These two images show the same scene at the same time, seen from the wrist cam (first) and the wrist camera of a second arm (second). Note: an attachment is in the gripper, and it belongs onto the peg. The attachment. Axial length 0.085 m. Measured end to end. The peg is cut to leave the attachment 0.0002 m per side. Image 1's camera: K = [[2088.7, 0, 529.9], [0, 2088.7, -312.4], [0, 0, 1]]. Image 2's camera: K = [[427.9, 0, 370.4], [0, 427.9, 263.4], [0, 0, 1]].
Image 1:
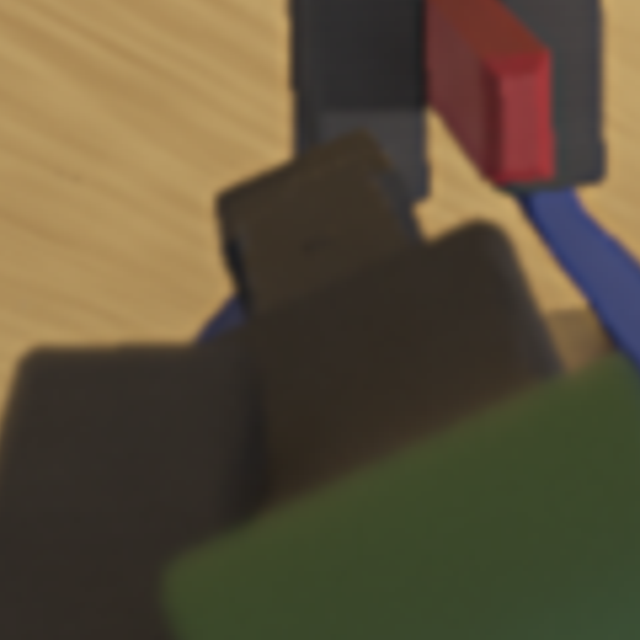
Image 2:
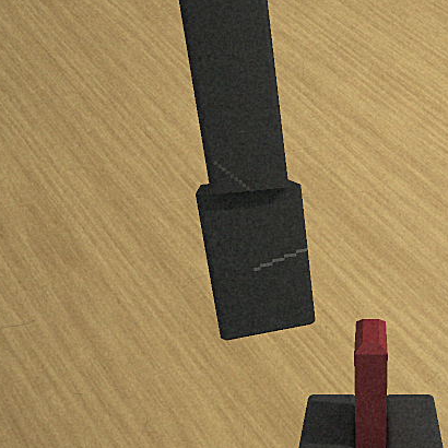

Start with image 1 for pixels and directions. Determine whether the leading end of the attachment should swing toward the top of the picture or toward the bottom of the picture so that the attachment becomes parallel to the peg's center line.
up
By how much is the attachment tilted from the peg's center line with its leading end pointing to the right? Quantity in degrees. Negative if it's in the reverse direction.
4
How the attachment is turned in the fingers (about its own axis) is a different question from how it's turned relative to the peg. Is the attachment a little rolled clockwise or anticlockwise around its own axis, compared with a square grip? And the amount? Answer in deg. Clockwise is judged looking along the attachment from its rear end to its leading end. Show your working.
Across its leading end, its midline runs from [253, 303] to [413, 230]
Square in the fingers, that would run from [247, 271] to [419, 262]
So it's rolled about 22° anticlockwise
Answer: anticlockwise, 22°
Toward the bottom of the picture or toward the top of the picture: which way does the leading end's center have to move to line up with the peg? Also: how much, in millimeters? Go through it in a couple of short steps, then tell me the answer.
Leading end at [333, 266], peg at [520, 123]
Gap along the axis ≈ 6.8 mm
Pushed straight on, it lands at [318, 230]
Its miss has a component of 91.5 px toward the bottom of the picture
Scale that way ≈ 14.64 px/mm
Offset = 91.5 / 14.64 = 6.2 mm
Answer: up, 6.2 mm
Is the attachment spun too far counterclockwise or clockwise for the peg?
Counterclockwise
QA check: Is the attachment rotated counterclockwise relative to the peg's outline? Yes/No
Yes
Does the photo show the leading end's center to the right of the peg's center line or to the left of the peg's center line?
left
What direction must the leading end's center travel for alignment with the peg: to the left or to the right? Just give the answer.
right
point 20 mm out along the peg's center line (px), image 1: [603, 221]
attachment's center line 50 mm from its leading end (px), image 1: [440, 542]
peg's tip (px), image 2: [370, 330]
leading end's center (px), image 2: [264, 310]
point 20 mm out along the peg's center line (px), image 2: [370, 199]
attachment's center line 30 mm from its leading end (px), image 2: [228, 59]
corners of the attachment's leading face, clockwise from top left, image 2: [220, 299], [296, 287], [316, 324], [220, 342]
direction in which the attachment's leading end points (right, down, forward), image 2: [0.06, 0.96, 0.28]
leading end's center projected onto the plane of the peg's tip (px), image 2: [269, 353]
